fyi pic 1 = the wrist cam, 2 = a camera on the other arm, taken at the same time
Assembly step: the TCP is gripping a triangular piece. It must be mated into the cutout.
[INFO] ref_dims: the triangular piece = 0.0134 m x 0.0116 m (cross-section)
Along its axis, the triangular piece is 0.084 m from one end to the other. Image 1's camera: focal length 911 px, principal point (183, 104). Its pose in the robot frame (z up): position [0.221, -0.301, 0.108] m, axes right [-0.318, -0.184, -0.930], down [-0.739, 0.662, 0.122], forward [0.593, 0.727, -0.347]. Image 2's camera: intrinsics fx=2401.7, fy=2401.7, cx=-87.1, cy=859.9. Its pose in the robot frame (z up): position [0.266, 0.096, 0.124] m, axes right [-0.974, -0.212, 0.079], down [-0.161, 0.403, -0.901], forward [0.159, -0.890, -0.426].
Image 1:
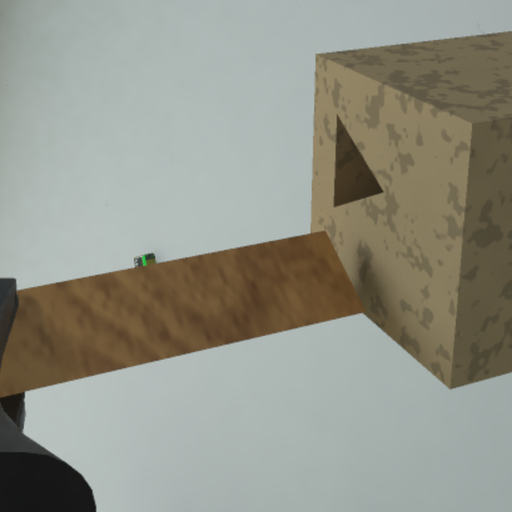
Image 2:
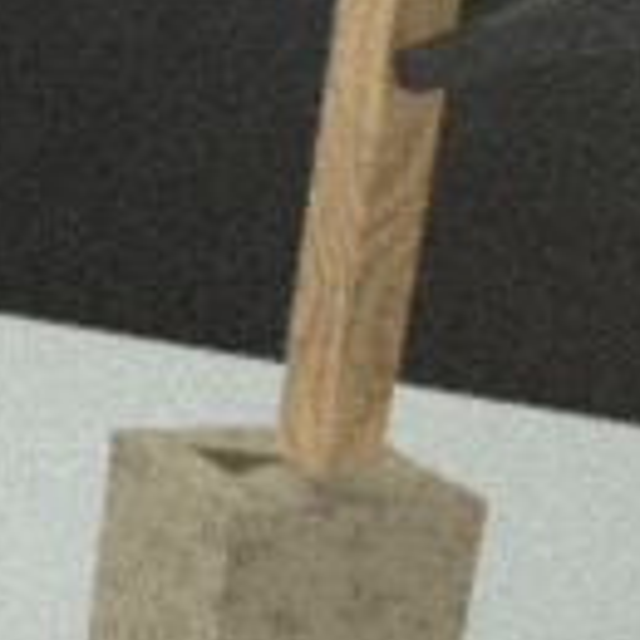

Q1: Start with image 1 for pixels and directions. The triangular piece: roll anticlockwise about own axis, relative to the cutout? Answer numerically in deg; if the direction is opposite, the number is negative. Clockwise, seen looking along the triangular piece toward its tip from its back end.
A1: -2.3
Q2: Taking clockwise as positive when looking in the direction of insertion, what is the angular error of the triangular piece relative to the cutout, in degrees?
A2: 2.3°
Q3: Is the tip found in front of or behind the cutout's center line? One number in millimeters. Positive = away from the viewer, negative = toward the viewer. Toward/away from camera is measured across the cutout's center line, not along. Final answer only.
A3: 4.0
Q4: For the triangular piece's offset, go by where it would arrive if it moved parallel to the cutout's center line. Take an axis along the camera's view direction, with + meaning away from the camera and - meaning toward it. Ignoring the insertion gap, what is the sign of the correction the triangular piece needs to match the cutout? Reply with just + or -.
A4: -
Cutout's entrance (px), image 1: (350, 171)
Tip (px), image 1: (336, 284)
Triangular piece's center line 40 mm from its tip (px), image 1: (60, 344)
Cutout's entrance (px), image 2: (236, 459)
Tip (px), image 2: (325, 463)
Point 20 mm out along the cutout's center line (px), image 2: (258, 301)
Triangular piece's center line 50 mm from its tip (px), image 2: (393, 33)
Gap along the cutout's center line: 3.9 mm
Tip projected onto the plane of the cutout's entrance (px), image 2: (320, 494)
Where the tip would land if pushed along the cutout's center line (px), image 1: (360, 279)
